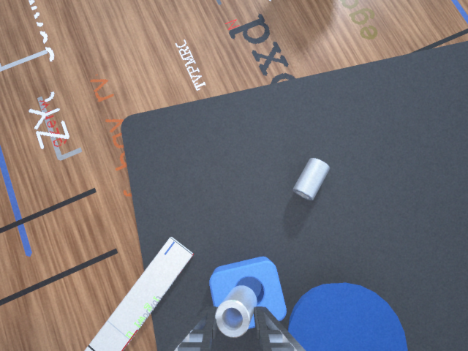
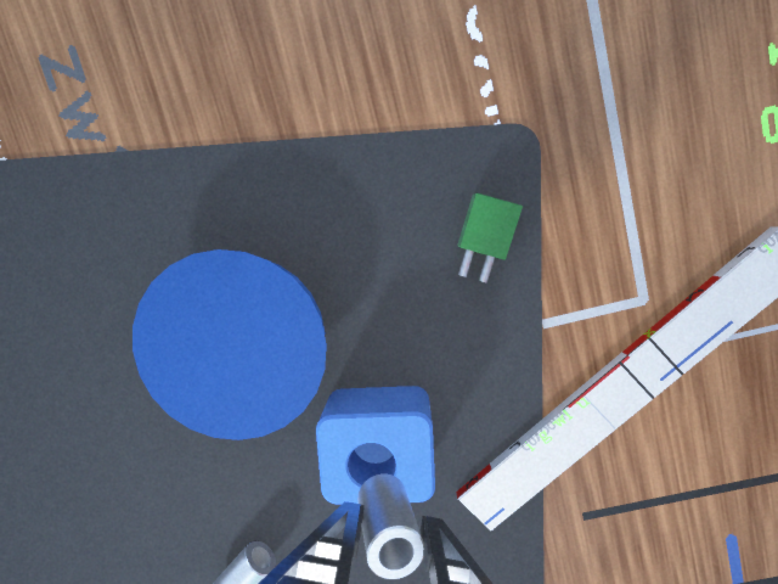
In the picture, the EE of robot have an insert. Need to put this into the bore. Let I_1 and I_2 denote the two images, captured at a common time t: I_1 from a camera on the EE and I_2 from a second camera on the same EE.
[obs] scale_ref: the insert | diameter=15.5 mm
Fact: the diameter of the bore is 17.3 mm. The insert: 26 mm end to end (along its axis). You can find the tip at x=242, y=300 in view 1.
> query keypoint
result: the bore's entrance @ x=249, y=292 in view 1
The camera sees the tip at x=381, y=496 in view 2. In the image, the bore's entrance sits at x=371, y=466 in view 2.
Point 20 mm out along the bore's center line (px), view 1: x=251, y=301
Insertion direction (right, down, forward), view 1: [0.01, 0.19, 0.98]
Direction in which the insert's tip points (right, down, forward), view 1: [0.20, 0.13, 0.97]
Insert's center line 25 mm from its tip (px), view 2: x=396, y=552
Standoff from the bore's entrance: 16.9 mm
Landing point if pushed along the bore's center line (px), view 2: x=384, y=467
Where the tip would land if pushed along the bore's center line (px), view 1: x=241, y=293
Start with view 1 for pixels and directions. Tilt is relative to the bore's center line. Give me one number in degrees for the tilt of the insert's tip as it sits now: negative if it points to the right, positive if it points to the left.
-11.3°
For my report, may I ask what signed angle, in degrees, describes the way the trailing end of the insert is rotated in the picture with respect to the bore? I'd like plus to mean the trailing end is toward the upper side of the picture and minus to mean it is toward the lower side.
-2.8°
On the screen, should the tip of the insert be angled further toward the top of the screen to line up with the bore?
No
